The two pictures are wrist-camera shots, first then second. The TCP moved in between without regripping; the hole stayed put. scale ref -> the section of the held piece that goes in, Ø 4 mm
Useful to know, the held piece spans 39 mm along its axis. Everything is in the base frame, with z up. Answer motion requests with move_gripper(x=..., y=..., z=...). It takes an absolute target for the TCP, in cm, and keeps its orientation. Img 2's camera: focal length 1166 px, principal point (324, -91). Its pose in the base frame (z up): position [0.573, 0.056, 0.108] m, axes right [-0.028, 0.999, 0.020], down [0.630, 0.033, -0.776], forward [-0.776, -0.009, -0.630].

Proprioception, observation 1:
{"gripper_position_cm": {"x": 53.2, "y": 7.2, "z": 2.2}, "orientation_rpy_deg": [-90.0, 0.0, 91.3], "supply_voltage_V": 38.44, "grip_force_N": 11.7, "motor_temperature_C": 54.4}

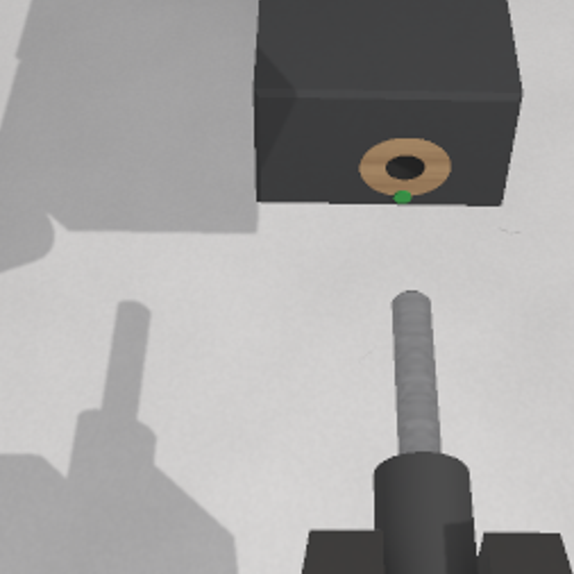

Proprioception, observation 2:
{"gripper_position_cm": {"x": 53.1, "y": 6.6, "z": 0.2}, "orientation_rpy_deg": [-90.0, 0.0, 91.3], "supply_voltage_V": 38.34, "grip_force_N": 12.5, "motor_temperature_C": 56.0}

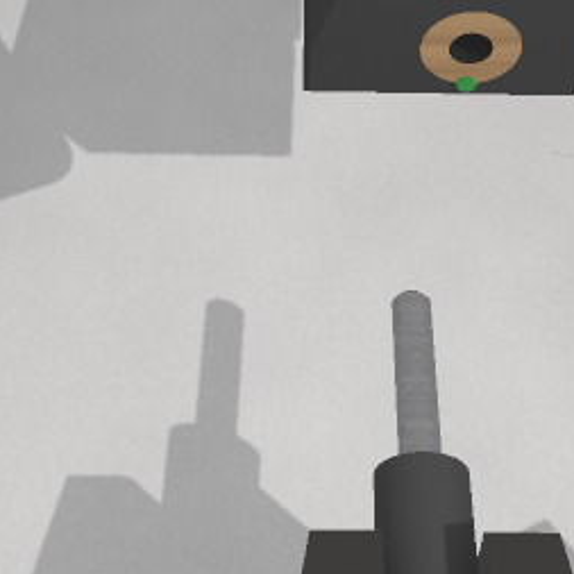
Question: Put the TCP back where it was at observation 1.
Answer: move_gripper(x=53.2, y=7.2, z=2.2)

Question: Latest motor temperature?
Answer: 56.0 C
